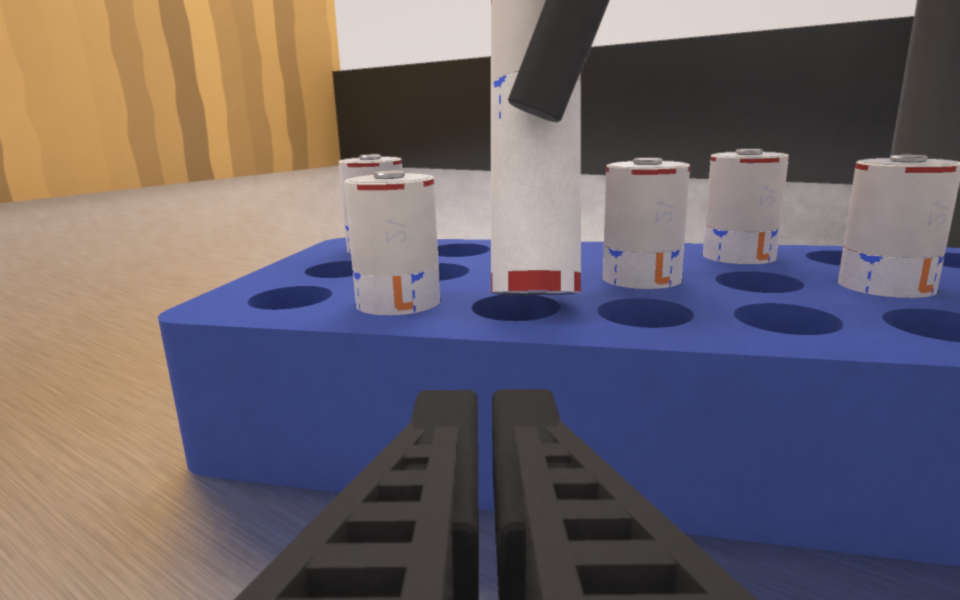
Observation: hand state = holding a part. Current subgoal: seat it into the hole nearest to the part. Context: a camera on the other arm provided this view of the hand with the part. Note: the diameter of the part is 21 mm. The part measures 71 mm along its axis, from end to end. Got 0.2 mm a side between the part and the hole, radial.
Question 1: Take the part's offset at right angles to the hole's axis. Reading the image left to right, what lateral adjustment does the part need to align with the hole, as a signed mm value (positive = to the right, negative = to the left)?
-5 mm

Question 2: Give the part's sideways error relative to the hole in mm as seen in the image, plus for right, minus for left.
+5 mm

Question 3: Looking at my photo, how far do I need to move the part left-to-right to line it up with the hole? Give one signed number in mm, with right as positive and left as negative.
-5 mm

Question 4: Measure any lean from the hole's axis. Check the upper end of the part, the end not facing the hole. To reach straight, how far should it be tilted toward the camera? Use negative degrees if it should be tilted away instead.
18°

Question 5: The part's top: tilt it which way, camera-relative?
Toward the camera.

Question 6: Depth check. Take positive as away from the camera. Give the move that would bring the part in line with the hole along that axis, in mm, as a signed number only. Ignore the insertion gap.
+2
